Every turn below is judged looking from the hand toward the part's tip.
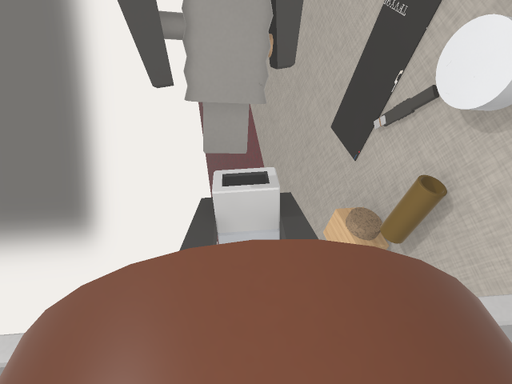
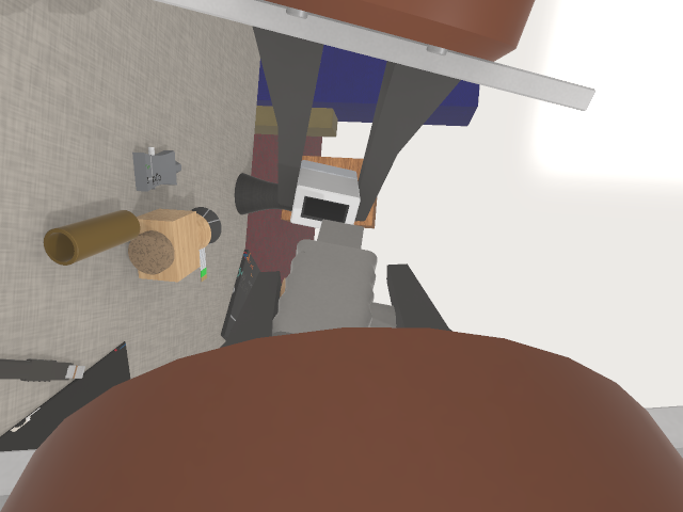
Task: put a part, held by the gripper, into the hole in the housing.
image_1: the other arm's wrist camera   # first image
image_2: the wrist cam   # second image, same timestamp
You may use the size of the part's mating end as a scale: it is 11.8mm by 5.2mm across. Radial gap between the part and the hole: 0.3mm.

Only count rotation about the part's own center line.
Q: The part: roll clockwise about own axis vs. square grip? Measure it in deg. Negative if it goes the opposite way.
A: 10
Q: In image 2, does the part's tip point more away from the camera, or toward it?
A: Away
